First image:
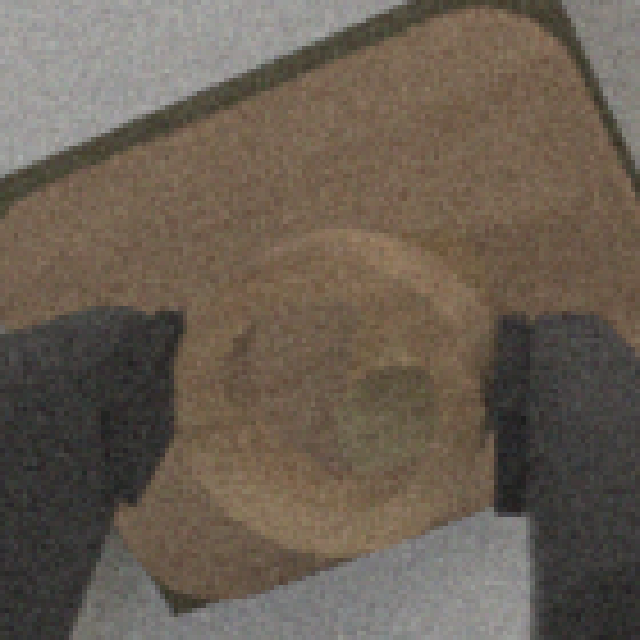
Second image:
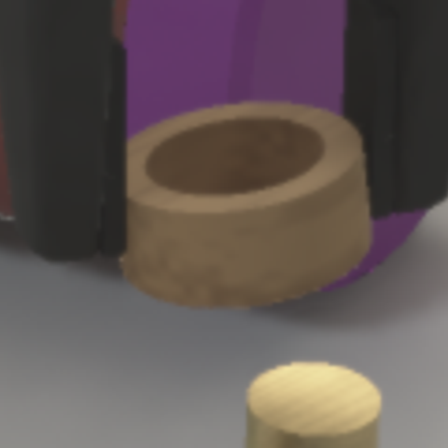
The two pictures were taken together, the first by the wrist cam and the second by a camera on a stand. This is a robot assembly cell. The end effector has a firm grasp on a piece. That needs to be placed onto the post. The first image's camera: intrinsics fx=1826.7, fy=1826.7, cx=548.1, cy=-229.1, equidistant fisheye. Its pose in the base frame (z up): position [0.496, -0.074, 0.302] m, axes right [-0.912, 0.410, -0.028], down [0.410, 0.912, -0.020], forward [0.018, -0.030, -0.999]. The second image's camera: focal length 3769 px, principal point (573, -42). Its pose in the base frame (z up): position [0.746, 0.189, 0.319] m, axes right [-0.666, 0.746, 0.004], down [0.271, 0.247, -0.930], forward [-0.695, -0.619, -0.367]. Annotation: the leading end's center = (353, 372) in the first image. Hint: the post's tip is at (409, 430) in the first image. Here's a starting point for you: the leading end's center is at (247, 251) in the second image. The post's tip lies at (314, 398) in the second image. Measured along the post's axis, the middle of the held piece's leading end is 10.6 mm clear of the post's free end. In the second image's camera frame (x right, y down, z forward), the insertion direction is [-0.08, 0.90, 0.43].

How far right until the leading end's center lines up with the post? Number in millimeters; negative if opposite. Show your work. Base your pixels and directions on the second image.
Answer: Leading end at (247, 251), post at (314, 398)
Gap along the axis ≈ 10.6 mm
Pushed straight on, it lands at (242, 349)
Its miss has a component of 74.9 px left
Scale that way ≈ 10.83 px/mm
Offset = 74.9 / 10.83 = 6.9 mm
Answer: 6.9
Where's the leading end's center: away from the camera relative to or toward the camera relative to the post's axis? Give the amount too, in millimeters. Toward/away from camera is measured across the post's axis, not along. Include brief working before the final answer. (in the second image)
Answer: The second image: leading end at (247, 251), post at (314, 398)
The first image: leading end at (353, 372), post at (409, 430)
Let g be the gap along the axis, d the offset away from the second image's camera, and s the offset to the right in the second image
s ≈ -6.9 mm
In the second image it looks 13.2 mm out along the axis: 0.84 g + 0.54 d + 0.01 s = 13.2
In the first image it looks -3.9 mm out along the axis: 0.43 g - 0.88 d + 0.21 s = -3.9
Solving: g = 10.7 mm, d = 8.0 mm
Answer: 8.0 mm away
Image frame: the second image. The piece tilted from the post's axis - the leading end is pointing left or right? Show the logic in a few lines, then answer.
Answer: Leading end at (247, 251)
10 mm back along its center line: (234, 153)
If it were straight, that would be at (252, 156)
The difference has a component of 17.4 px left
At about 11.01 px/mm, that's 17.4 / 11.01 = 1.6 mm
Its back end leans asin(1.6 / 10) = 9° that way, so its leading end points right
Answer: Right
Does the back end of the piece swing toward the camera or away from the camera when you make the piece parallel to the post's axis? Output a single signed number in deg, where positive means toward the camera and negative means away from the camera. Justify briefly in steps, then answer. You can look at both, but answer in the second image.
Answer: If it were straight, the piece would be seen about 60° from end-on
It's seen about 64° from end-on
Its back end leans 64 - 60 = 4° away from the camera, so its leading end points toward the camera
Answer: 4
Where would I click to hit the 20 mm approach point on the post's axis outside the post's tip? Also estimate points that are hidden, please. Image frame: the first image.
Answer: (394, 541)
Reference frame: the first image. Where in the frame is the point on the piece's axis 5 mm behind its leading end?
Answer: (339, 390)
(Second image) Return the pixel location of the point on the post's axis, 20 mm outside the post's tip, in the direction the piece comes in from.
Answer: (326, 208)
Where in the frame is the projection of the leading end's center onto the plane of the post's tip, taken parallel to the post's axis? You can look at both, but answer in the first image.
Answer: (364, 322)
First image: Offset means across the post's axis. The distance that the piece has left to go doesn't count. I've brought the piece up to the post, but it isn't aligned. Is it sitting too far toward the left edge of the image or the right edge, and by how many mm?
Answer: The left edge, 5.3 mm
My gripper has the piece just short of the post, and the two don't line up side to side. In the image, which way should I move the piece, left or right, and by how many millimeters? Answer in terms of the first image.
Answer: Right, 5.3 mm
